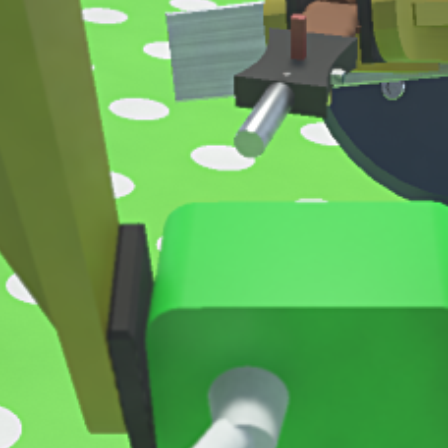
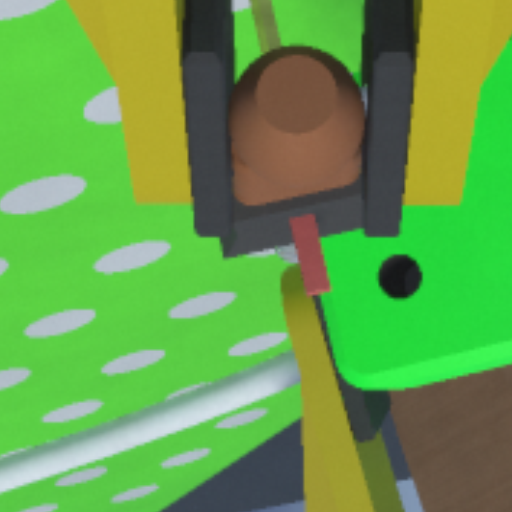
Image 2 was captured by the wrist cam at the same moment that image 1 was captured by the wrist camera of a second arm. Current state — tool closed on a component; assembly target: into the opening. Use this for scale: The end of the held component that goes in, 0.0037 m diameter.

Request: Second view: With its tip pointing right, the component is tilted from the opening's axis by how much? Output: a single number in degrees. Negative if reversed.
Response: -15
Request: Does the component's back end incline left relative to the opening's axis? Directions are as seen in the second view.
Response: no
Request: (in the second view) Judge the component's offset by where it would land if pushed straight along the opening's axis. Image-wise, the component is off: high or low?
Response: High
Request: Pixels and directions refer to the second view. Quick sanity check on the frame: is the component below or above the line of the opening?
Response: Above
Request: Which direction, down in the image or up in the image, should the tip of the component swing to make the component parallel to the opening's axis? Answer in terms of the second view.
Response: up
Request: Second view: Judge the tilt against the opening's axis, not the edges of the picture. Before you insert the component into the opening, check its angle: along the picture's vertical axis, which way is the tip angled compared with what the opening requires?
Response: Down
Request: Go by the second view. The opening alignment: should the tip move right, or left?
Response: right
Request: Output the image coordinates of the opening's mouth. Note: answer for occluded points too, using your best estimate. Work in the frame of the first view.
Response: [255, 280]
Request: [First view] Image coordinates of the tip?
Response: [248, 144]
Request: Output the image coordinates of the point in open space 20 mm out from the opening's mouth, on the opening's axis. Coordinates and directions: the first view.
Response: [261, 171]
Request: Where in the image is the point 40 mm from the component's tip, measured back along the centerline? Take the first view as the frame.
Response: [339, 9]
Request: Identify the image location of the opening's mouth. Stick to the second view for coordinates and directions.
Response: [399, 276]
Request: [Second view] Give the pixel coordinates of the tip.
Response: [296, 240]
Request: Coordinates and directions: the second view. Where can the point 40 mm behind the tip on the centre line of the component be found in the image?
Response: [296, 134]
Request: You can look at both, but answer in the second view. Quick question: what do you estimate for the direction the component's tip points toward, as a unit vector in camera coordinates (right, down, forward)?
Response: [0.01, 0.22, 0.98]
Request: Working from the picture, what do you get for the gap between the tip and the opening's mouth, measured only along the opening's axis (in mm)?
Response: 29 mm
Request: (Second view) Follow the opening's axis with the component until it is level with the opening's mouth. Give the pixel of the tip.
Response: [376, 262]
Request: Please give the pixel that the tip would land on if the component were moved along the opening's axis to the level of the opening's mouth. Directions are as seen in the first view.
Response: [237, 296]
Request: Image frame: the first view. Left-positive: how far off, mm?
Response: 2 mm
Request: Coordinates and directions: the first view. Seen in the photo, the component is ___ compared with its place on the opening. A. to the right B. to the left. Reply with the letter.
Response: B
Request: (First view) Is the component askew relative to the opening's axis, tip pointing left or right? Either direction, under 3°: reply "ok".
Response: left
